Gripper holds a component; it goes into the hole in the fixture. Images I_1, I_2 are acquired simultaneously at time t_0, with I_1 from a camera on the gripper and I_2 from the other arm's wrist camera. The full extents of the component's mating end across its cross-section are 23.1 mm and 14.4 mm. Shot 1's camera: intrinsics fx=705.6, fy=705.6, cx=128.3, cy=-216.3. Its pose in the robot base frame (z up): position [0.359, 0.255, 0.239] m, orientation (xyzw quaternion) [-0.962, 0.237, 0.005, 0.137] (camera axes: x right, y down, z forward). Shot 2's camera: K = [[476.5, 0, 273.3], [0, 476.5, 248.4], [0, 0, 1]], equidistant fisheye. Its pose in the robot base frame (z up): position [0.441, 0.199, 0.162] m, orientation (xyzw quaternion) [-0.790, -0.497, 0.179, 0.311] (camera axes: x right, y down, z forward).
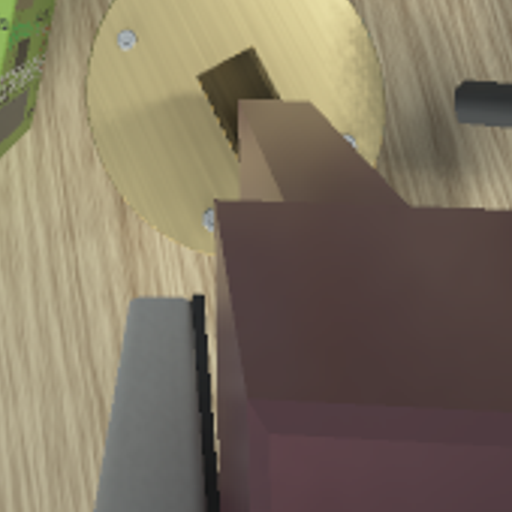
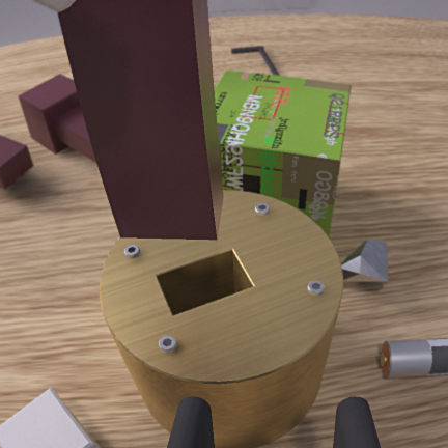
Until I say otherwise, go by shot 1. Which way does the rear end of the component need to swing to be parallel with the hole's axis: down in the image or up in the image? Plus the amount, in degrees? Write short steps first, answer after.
Leading end at [274, 161]
50 mm back along its center line: [327, 267]
If it were straight, that would be at [322, 256]
The difference has a component of 10.2 px down in the image
At about 8.7 px/mm, that's 10.2 / 8.7 = 1.2 mm
Its rear end leans asin(1.2 / 50) = 1° that way, so its leading end points up in the image
Answer: Up, 1°
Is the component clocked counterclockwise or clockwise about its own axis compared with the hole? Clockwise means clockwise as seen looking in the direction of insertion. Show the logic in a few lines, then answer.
Across its leading end, its midline runs from [244, 160] to [305, 161]
Matched to the hole, that would run from [248, 175] to [301, 146]
So it's rolled about 28° clockwise
Answer: Clockwise
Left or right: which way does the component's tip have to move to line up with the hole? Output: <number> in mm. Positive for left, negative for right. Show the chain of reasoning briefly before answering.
Leading end at [274, 161], hole at [249, 109]
Gap along the axis ≈ 26.1 mm
Pushed straight in, it lands at [261, 133]
Its miss has a component of 10.1 px right
Scale that way ≈ 4.27 px/mm
Offset = 10.1 / 4.27 = 2.4 mm
Answer: +2.4
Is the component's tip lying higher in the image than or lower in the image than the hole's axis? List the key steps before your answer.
Leading end at [274, 161], hole at [249, 109]
Gap along the axis ≈ 26.1 mm
Pushed straight in, it lands at [261, 133]
Its miss has a component of 23.1 px down in the image
Scale that way ≈ 4.61 px/mm
Offset = 23.1 / 4.61 = 5.0 mm
Answer: Lower
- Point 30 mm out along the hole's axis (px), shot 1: [263, 137]
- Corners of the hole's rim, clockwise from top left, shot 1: [197, 76], [252, 46], [304, 143], [246, 175]
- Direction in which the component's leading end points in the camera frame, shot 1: [0.06, 0.24, 0.97]
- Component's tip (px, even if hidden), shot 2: [173, 220]
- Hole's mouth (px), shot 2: [204, 280]
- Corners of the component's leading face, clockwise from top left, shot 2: [138, 203], [218, 203], [213, 239], [127, 237]
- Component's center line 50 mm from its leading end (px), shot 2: [138, 23]
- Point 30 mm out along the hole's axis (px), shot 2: [193, 202]
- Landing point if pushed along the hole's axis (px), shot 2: [185, 286]
